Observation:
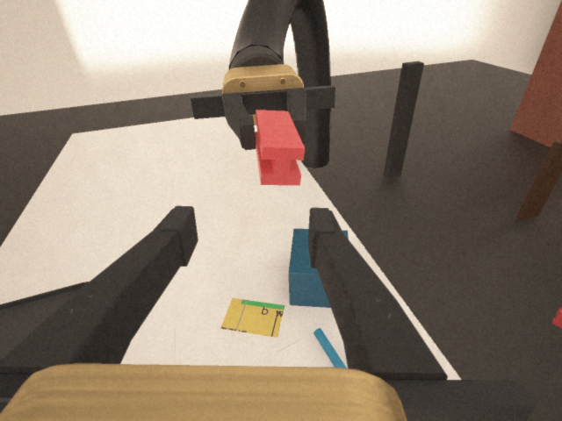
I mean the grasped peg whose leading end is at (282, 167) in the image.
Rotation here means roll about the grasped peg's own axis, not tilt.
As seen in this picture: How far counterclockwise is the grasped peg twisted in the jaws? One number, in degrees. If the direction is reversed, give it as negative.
-7.2
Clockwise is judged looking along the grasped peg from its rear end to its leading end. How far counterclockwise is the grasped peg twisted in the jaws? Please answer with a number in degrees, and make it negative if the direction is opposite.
7.2
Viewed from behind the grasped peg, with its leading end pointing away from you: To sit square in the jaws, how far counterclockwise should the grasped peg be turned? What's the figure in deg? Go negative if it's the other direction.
-7.2
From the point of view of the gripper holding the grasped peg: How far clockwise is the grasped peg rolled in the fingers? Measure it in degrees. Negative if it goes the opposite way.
-7.2
